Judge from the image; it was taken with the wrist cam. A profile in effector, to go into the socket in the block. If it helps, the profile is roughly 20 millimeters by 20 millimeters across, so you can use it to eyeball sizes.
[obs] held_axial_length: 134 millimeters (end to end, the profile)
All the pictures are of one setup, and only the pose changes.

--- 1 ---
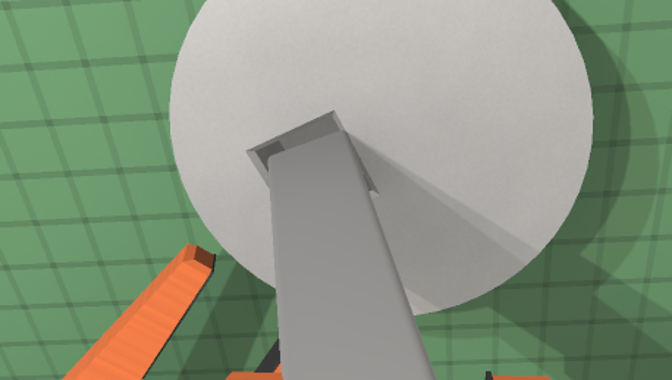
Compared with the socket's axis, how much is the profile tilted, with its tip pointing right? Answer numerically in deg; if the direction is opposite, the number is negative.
-9
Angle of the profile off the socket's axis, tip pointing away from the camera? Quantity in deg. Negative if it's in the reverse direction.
+8
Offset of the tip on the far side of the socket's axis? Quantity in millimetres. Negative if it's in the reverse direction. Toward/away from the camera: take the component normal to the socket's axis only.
0
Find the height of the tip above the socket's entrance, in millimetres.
2

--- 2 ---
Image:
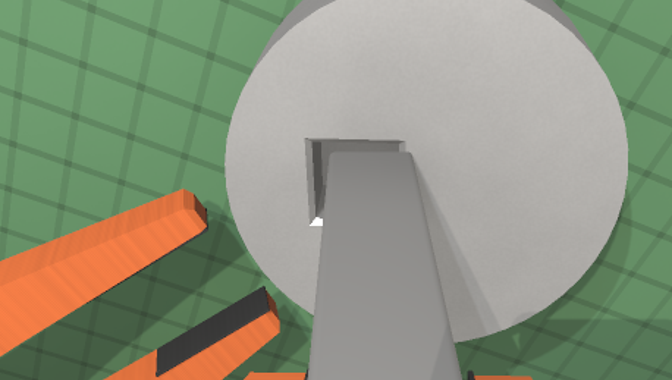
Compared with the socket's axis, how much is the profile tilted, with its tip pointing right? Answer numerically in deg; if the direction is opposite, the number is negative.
-3
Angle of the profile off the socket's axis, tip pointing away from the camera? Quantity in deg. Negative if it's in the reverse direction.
+8
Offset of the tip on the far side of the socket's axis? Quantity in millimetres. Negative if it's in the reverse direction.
-1
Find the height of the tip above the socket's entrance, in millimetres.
4

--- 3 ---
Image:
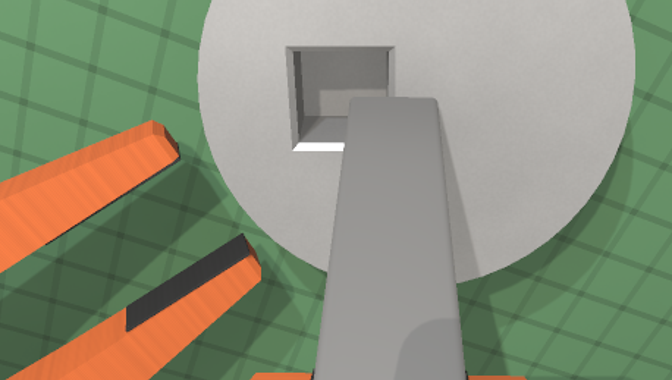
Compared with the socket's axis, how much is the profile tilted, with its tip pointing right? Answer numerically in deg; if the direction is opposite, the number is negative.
+2
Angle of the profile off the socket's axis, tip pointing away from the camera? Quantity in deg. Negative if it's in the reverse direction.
-5
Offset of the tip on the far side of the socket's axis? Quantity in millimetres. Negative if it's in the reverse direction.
+8
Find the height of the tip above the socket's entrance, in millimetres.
1

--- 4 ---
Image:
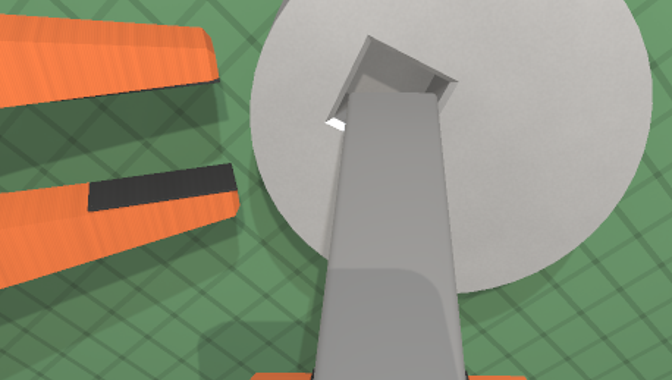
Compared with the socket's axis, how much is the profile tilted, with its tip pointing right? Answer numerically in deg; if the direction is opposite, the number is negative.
0
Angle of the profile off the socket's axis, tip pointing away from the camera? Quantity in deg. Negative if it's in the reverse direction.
-1
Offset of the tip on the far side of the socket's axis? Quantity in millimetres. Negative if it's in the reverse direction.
+3
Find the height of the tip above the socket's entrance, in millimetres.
12

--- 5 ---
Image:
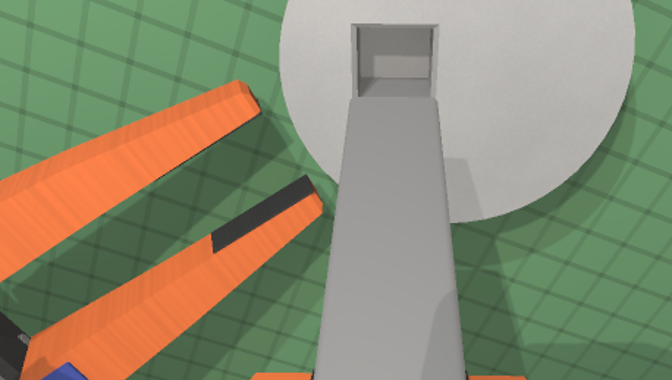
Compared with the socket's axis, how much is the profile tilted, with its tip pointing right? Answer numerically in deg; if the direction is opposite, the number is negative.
0
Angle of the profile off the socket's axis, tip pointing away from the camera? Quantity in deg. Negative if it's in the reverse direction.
0
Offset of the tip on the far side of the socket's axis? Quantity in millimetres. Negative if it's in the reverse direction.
0
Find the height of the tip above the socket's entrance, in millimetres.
45

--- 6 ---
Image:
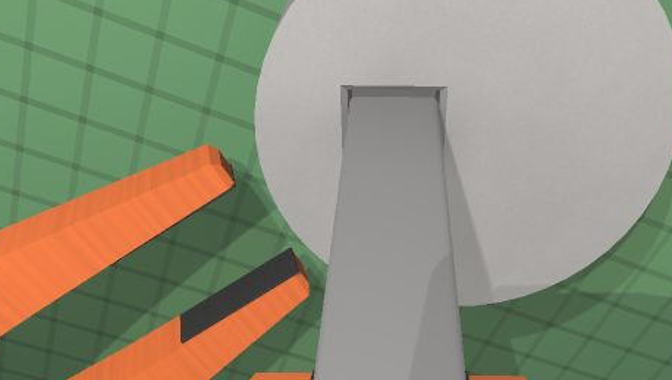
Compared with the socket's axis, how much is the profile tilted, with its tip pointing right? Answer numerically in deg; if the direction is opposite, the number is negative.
0
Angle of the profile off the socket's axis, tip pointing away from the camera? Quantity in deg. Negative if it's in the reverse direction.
0
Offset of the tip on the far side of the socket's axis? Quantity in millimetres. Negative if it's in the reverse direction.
0
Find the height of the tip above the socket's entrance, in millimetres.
1

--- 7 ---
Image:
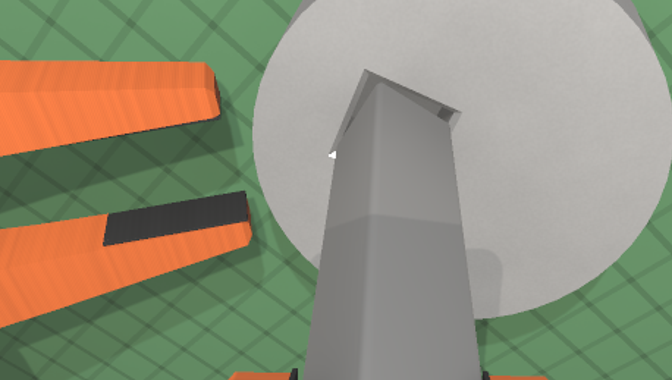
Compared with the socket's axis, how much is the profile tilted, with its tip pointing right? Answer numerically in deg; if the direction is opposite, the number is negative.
-5
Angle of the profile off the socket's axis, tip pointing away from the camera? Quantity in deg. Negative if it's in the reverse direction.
+4
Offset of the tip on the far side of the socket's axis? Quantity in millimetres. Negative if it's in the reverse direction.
0
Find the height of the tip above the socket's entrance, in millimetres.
1

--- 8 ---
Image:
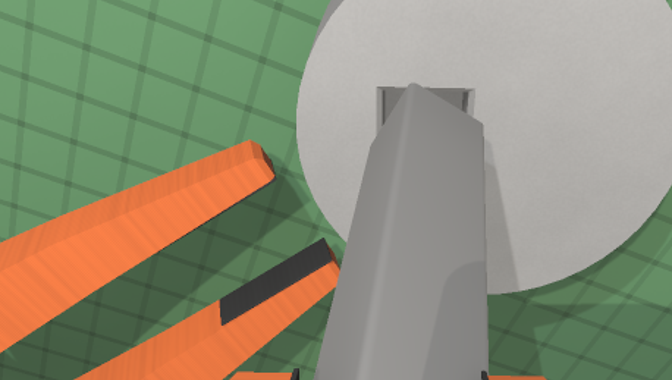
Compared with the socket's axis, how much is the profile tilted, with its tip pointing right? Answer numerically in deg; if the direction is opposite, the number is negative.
+3
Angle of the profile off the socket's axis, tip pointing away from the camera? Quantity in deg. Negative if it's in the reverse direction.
0
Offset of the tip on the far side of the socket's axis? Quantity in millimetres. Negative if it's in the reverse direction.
-6
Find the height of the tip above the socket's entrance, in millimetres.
14
